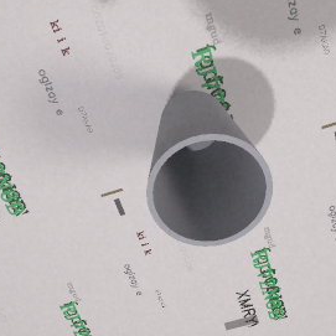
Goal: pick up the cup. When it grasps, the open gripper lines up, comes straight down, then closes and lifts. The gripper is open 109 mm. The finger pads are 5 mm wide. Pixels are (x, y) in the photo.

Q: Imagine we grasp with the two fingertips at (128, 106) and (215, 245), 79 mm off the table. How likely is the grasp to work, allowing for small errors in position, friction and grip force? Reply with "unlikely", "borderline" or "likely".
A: borderline
